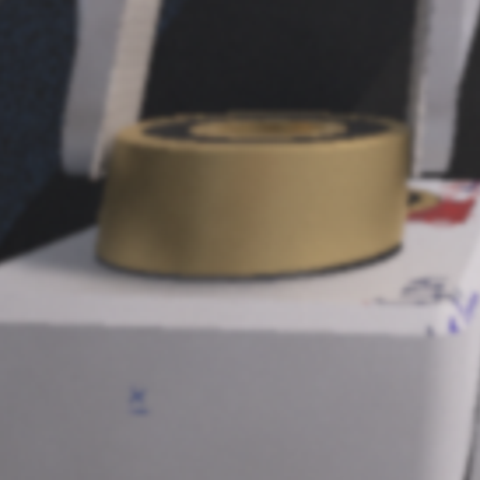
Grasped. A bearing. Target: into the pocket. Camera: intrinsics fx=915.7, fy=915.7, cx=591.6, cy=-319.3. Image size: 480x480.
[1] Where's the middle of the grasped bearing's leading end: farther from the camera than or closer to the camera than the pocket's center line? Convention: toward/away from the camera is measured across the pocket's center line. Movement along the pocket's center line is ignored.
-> Closer
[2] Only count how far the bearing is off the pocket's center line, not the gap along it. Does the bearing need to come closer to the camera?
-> No.
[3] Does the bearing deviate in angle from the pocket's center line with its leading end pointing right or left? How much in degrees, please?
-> Right, 1°
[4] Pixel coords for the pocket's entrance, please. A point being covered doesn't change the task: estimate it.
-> (255, 246)
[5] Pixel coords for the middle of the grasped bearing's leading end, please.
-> (256, 236)
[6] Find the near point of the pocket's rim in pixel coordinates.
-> (250, 282)
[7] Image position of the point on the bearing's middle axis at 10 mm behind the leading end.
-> (268, 144)
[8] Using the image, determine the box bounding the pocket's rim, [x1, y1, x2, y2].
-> [94, 220, 403, 282]
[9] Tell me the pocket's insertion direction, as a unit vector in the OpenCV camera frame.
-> [-0.03, 0.93, -0.37]
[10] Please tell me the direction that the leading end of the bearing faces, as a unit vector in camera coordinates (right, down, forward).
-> [-0.02, 0.94, -0.34]
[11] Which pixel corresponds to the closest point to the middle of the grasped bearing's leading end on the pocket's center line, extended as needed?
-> (258, 230)
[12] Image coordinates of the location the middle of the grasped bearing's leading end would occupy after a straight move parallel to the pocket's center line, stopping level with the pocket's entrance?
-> (254, 252)
